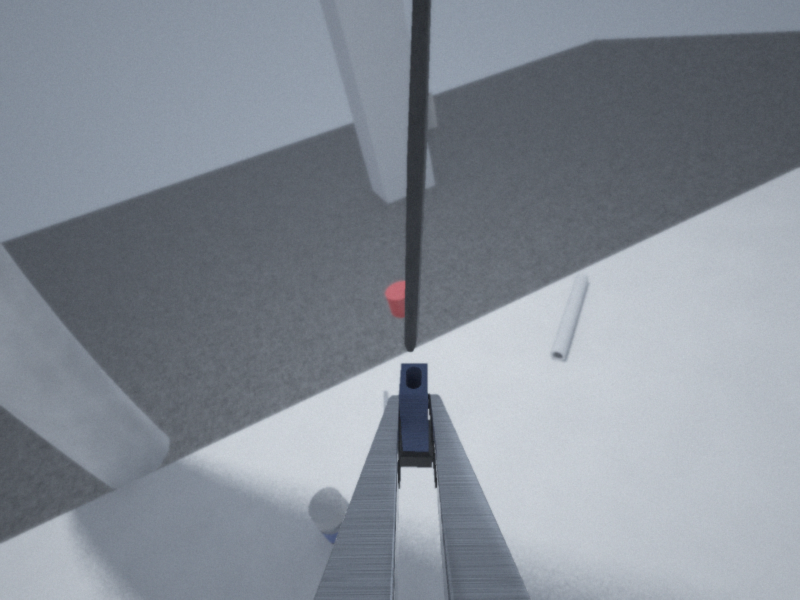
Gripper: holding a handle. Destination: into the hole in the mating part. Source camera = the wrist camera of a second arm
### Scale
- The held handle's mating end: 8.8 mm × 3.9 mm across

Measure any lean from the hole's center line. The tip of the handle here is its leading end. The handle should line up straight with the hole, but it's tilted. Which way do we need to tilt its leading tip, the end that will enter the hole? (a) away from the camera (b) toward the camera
b
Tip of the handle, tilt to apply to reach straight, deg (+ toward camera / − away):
2°
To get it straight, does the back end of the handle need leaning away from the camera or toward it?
Away from the camera
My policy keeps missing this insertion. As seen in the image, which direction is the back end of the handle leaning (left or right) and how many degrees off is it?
Right, 3 degrees
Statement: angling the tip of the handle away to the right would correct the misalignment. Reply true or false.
true
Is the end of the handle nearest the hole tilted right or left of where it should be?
left
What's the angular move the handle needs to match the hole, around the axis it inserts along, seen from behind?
6 degrees counterclockwise
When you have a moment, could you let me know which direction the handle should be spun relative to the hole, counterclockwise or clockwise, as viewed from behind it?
Counterclockwise
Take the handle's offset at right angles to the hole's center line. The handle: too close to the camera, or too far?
Too close
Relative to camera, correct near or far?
Far
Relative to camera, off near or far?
Near
